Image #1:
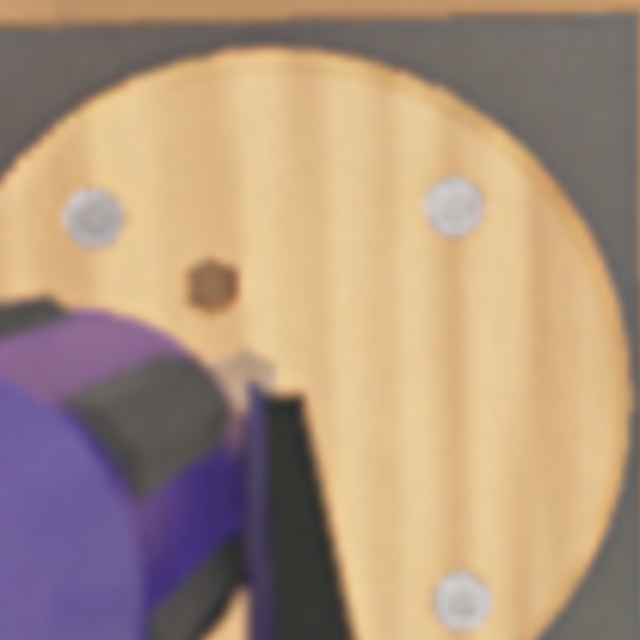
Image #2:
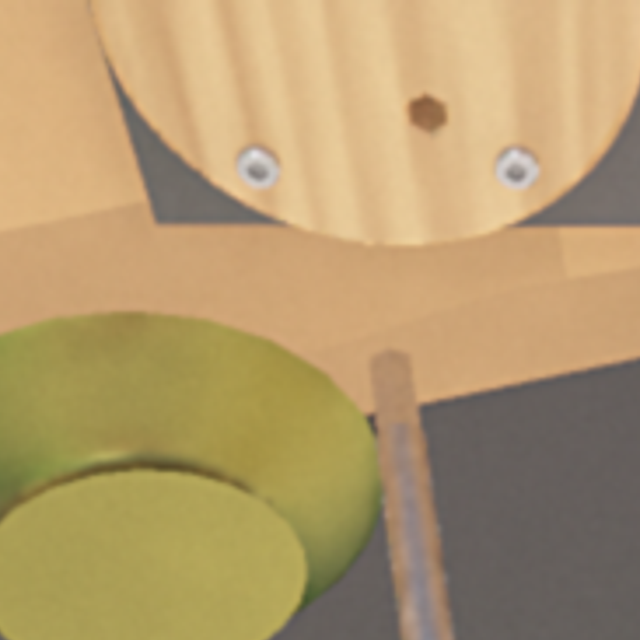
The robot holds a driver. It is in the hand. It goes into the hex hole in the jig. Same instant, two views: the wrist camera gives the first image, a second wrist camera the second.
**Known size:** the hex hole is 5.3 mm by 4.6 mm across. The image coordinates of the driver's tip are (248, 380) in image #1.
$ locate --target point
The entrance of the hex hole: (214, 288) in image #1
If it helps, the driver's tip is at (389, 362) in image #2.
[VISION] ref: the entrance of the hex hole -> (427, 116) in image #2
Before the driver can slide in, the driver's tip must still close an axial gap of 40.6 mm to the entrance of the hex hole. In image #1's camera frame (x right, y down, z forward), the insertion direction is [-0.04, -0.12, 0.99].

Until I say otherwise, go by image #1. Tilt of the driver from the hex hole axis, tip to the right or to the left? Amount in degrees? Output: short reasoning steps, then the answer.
Tip at (248, 380)
50 mm back along its center line: (132, 452)
If it were straight, that would be at (302, 526)
The difference has a component of 168.4 px to the left
At about 17.63 px/mm, that's 168.4 / 17.63 = 9.6 mm
Its rear end leans asin(9.6 / 50) = 11° that way, so its tip points to the right
=> Right, 11°
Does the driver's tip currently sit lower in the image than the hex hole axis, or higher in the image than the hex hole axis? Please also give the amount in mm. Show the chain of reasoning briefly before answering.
Tip at (248, 380), hex hole at (214, 288)
Gap along the axis ≈ 40.6 mm
Pushed straight in, it lands at (220, 304)
Its miss has a component of 16.6 px toward the bottom of the picture
Scale that way ≈ 11.33 px/mm
Offset = 16.6 / 11.33 = 1.5 mm
=> Lower, 1.5 mm
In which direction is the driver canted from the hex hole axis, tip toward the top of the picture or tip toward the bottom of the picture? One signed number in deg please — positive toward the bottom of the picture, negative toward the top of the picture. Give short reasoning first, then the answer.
Tip at (248, 380)
50 mm back along its center line: (132, 452)
If it were straight, that would be at (302, 526)
The difference has a component of 70.6 px toward the top of the picture
At about 17.35 px/mm, that's 70.6 / 17.35 = 4.1 mm
Its rear end leans asin(4.1 / 50) = 5° that way, so its tip points toward the bottom of the picture
=> 5
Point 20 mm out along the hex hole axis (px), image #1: (226, 321)
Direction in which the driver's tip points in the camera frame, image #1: [0.15, -0.04, 0.99]
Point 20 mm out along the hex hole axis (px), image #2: (412, 235)
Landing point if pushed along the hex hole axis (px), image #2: (421, 105)
